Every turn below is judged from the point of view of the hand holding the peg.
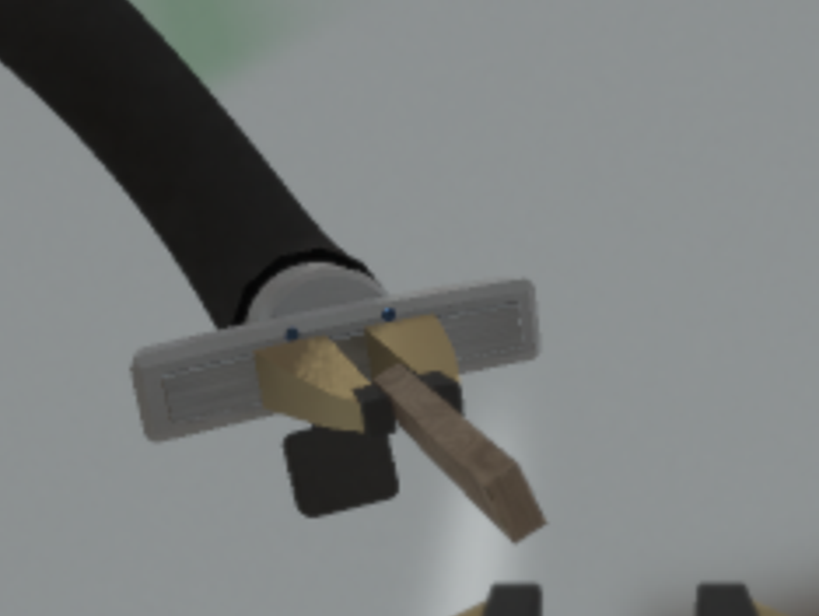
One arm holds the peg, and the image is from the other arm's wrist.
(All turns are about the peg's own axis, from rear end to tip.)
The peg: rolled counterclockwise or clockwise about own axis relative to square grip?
clockwise
